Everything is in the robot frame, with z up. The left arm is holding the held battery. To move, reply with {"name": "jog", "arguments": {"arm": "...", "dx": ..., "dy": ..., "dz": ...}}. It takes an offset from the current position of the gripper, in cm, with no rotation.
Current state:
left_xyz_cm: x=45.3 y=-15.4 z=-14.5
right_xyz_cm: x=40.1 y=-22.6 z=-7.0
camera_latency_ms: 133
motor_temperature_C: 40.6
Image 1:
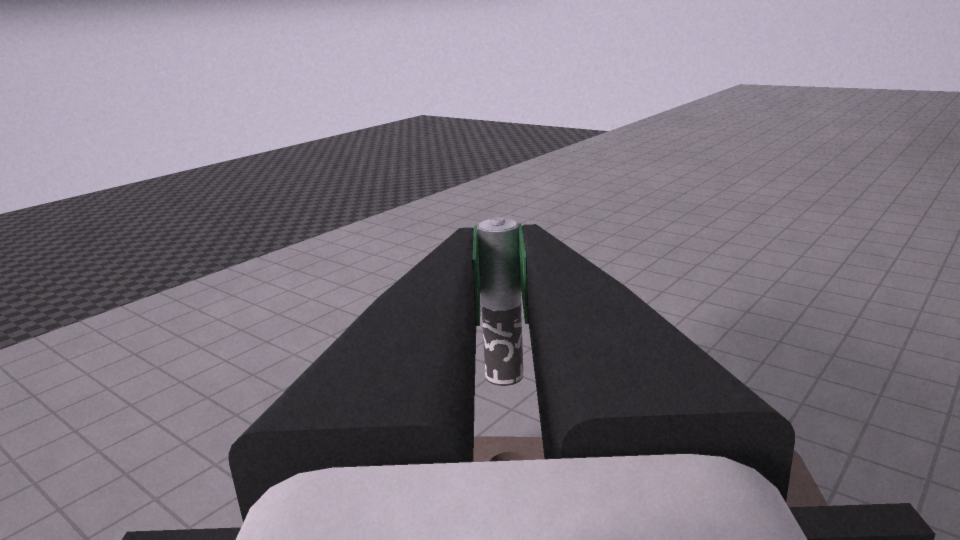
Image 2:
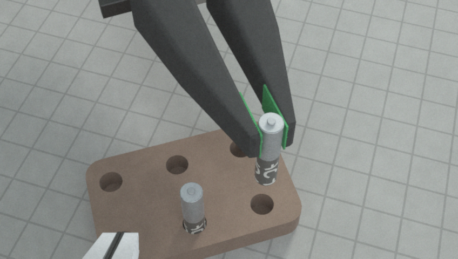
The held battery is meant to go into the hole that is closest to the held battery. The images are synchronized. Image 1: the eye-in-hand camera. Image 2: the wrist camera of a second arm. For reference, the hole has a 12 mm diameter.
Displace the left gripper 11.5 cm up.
{"name": "jog", "arguments": {"arm": "left", "dx": 0.0, "dy": 0.0, "dz": 11.5}}
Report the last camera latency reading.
133 ms
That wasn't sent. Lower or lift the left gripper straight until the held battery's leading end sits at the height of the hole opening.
{"name": "jog", "arguments": {"arm": "left", "dx": 0.0, "dy": 0.0, "dz": -2.9}}
